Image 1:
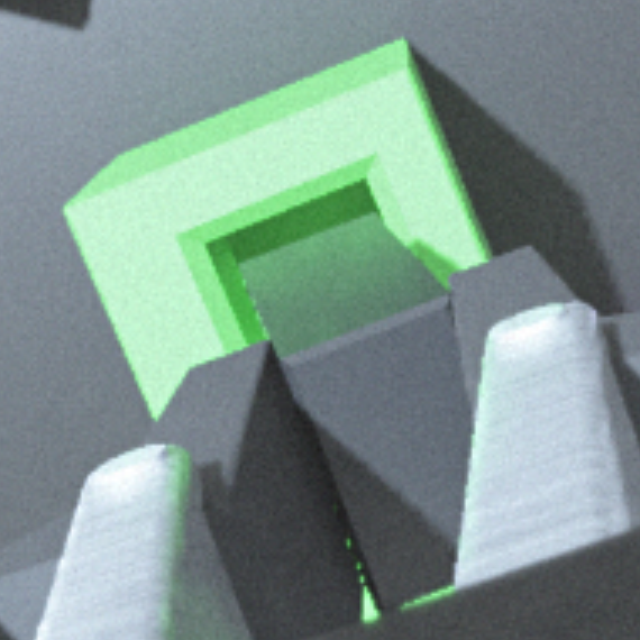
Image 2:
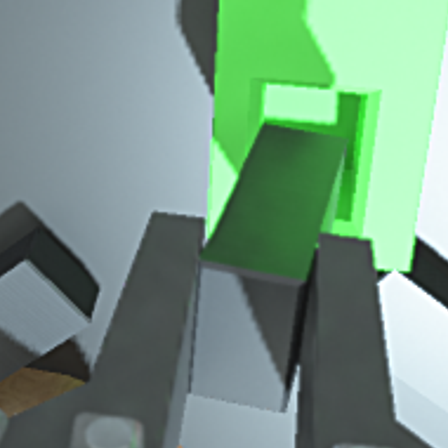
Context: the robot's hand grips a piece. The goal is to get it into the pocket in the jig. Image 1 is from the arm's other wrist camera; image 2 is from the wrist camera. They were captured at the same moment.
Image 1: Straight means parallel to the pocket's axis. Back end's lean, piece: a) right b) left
a
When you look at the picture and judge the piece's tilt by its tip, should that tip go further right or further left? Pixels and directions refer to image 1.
The tip should go further right.
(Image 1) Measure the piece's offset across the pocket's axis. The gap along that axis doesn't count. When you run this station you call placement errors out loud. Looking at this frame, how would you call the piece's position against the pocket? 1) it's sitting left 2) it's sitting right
2
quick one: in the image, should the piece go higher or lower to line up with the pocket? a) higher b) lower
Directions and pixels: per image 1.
b
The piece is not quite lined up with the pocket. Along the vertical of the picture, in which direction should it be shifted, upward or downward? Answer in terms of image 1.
Downward
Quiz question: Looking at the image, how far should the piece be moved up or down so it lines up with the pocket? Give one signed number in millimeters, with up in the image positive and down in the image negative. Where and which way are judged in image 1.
-1 mm
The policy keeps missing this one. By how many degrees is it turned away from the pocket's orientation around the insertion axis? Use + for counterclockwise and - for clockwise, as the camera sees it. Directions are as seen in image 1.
-2.2°
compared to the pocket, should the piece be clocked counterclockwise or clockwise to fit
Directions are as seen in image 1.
counterclockwise
